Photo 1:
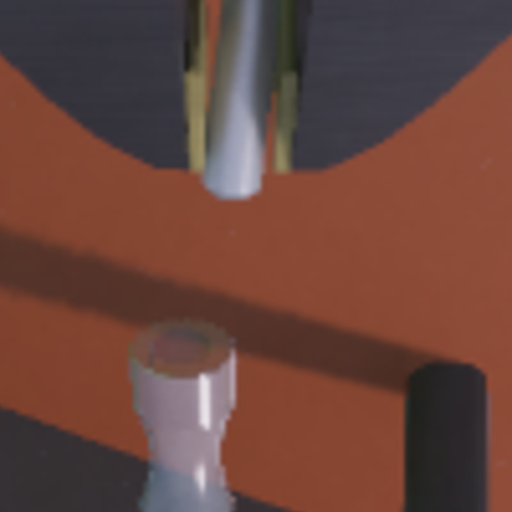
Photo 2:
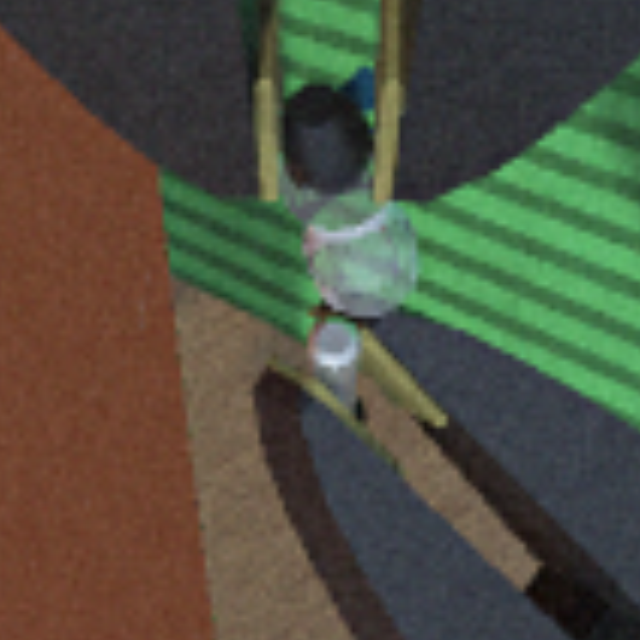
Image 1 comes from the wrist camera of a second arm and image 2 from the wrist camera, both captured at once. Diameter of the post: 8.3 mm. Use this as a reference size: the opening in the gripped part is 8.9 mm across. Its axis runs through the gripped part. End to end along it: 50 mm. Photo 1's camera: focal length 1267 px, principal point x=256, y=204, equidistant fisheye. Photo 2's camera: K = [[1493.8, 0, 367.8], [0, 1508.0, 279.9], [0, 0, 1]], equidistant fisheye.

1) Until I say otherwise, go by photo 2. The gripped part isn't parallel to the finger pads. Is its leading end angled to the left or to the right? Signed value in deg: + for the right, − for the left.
8

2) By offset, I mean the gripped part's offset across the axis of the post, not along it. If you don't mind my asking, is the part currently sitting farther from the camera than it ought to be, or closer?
farther

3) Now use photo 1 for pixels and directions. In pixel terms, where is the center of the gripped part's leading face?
x=182, y=346

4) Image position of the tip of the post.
x=229, y=192

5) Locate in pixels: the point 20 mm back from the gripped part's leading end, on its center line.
x=185, y=452

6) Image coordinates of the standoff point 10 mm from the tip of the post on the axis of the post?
x=222, y=257

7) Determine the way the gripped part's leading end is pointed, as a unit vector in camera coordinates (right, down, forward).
[0.01, -0.88, -0.48]

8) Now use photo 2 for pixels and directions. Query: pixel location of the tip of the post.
x=333, y=339

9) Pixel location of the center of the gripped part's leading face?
x=366, y=267

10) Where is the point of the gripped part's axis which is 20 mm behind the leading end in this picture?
x=348, y=210

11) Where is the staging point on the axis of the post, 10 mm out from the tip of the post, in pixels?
x=334, y=316

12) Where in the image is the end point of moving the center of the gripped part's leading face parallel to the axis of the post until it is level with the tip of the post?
x=361, y=325

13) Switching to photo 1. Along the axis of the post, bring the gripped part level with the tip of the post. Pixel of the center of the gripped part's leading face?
x=197, y=194
